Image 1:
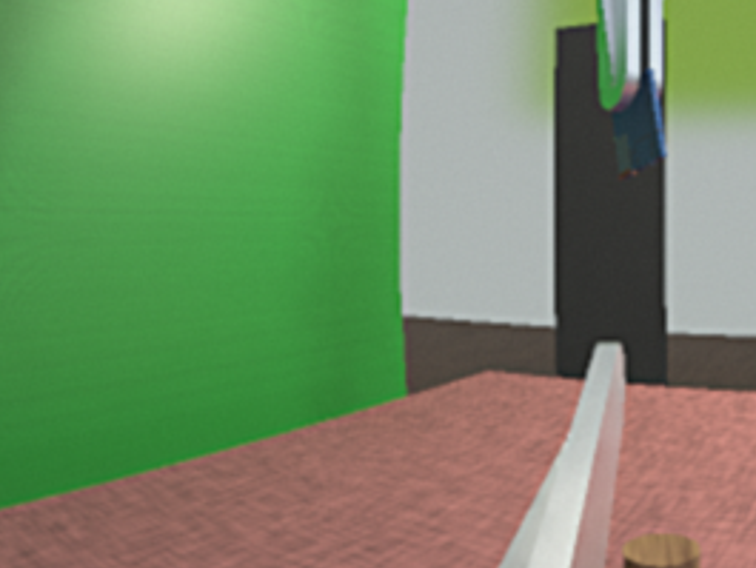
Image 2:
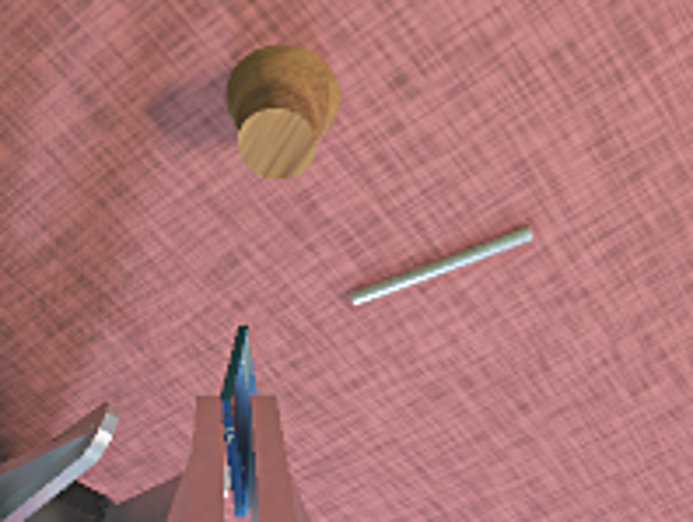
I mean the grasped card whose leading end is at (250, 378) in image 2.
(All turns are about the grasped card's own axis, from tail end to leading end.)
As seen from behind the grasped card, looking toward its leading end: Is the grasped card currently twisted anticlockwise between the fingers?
Yes
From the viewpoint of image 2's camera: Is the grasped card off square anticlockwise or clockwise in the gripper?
Anticlockwise
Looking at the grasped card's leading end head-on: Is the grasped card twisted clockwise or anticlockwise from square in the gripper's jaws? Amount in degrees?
Clockwise, 7 deg
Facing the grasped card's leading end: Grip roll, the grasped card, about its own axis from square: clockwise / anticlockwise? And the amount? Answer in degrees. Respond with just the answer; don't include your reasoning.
Clockwise, 7 deg
